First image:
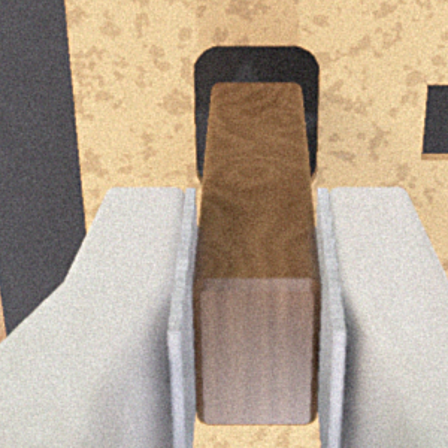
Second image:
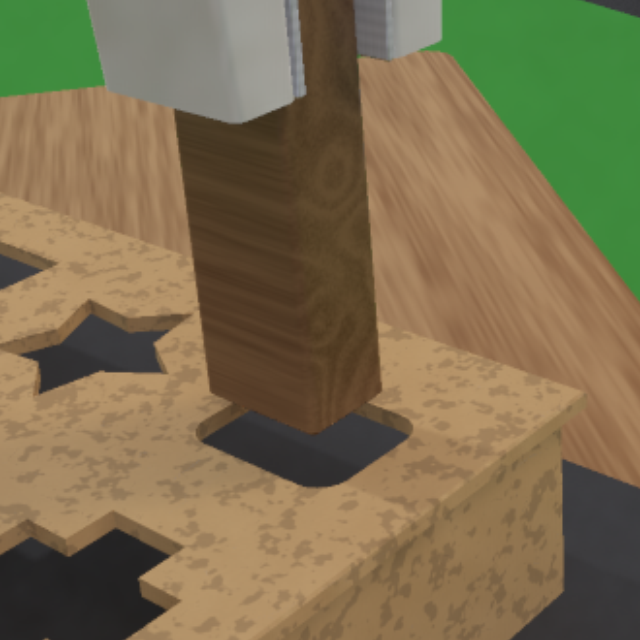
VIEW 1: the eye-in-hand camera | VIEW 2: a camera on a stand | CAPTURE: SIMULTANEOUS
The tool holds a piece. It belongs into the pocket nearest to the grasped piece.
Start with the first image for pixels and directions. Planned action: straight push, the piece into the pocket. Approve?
Yes. It's lined up and straight, so guide it straight in.
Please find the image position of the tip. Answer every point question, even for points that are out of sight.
(256, 139)
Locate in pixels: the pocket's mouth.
(256, 123)
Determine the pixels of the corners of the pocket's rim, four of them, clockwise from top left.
(191, 45), (321, 45), (316, 194), (196, 194)
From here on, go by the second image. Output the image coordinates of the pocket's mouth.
(304, 429)
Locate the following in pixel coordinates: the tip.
(296, 395)
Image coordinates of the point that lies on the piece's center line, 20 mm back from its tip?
(282, 265)
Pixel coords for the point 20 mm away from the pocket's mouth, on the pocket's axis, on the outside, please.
(291, 301)
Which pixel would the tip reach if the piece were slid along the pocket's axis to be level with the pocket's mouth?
(299, 427)
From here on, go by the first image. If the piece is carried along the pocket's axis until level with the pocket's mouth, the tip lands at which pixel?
(256, 127)
